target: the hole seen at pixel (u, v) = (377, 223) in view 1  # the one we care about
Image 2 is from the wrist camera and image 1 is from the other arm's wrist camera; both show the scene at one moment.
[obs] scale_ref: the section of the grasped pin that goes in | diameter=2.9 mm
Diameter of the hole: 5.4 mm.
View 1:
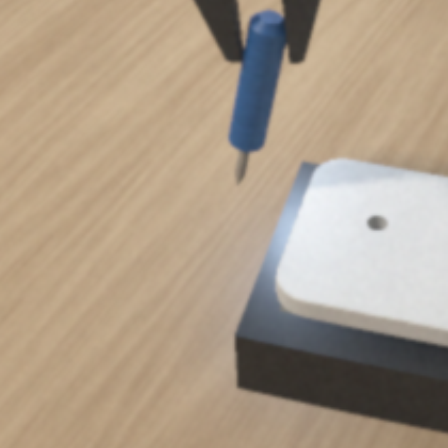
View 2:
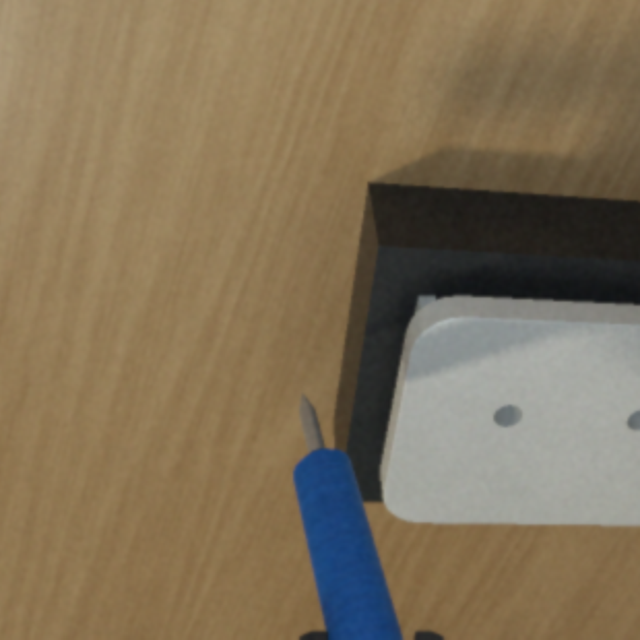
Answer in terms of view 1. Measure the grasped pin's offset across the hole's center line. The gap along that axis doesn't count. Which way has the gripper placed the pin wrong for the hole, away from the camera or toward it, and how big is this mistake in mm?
Away from the camera, 12 mm.

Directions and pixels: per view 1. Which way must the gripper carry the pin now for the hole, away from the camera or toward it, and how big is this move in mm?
Toward the camera, 12 mm.

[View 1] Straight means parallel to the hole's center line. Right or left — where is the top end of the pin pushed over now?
It is pushed over to the right.

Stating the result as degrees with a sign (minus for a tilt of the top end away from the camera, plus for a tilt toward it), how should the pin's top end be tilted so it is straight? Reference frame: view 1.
-2°

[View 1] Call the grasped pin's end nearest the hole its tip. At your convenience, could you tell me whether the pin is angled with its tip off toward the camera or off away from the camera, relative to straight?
Away

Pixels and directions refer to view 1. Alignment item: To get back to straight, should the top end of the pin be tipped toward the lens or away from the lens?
The top end should be tipped 2° away from the lens.

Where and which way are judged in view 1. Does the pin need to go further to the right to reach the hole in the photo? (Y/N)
Y
